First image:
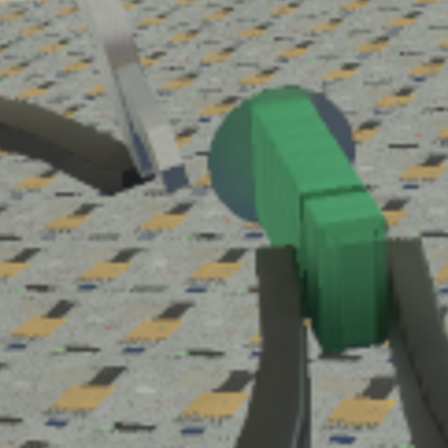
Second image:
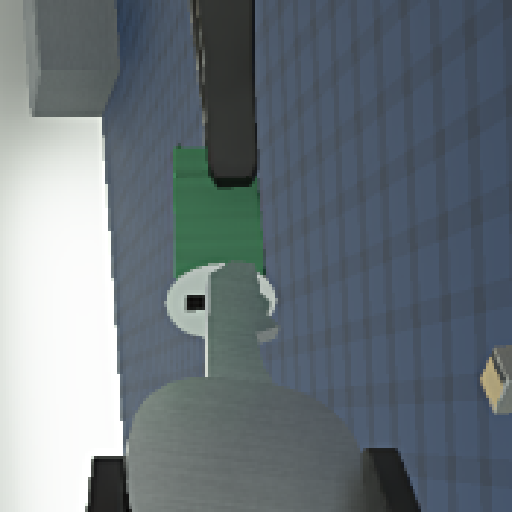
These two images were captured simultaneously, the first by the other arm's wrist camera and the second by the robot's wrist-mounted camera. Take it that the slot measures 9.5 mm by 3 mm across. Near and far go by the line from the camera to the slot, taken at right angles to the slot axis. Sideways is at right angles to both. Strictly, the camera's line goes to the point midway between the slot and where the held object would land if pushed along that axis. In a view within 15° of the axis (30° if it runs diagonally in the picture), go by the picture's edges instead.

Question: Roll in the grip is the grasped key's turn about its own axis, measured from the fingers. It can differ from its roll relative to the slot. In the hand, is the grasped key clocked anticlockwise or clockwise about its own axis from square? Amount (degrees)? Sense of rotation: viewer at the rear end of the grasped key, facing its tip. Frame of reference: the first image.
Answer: clockwise, 11°
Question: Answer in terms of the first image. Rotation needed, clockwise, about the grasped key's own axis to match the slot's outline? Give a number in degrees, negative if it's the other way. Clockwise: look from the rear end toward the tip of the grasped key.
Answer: -11
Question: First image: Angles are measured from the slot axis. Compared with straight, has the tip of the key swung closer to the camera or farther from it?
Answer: farther
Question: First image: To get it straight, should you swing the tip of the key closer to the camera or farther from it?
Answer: closer
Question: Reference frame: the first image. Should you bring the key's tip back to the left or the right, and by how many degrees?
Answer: The left, 2°
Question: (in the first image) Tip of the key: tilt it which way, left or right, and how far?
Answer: 2° to the left
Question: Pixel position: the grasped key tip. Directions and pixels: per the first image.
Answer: (175, 178)
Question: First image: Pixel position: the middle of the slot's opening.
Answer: (282, 158)
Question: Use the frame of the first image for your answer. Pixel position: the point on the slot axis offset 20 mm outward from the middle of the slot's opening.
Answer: (243, 87)
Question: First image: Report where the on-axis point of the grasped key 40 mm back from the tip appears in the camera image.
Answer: (106, 39)
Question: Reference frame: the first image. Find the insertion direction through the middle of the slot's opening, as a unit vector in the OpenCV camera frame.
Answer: [0.23, 0.47, -0.85]
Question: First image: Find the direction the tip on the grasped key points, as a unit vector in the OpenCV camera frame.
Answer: [0.28, 0.50, -0.82]
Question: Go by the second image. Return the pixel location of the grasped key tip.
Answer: (241, 269)
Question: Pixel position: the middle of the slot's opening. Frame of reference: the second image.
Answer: (220, 302)
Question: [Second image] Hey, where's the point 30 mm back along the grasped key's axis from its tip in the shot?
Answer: (244, 458)
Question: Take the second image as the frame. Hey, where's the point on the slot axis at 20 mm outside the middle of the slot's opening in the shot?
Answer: (226, 422)
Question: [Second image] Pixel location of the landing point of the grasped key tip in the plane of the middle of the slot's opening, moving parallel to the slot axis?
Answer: (240, 248)
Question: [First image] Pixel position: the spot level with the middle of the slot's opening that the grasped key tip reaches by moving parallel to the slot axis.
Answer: (181, 193)
